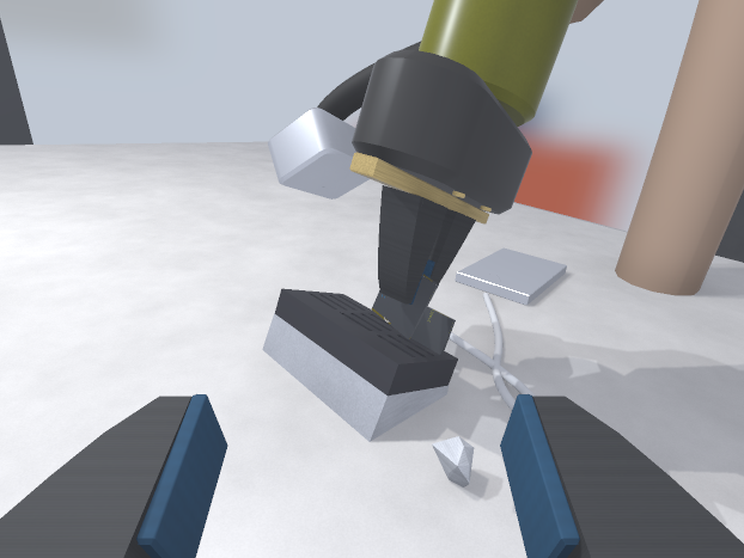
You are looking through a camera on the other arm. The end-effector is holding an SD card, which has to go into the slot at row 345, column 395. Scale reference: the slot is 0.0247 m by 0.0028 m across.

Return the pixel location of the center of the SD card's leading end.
(390, 323)
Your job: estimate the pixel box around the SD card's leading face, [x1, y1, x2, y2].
[371, 308, 410, 340]
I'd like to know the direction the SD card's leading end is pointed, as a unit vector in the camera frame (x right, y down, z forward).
[-0.33, 0.77, 0.55]
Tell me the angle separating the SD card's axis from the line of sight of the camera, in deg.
55
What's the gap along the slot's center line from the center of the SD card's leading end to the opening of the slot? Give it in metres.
0.0104 m
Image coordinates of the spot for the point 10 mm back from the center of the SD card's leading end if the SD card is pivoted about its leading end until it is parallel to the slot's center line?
(397, 304)
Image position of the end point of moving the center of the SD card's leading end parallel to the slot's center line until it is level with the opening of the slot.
(383, 343)
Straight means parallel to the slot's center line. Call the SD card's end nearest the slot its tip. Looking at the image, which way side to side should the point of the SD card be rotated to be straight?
Right
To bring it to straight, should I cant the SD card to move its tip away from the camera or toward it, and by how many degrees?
Tip toward the camera, 21°
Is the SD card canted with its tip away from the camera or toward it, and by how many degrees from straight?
Tip away from the camera, 21°
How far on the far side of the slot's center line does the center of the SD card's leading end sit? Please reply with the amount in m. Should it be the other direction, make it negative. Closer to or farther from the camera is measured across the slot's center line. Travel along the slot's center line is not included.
-0.0029
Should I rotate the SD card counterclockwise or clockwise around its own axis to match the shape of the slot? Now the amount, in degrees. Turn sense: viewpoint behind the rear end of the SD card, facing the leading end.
12° clockwise
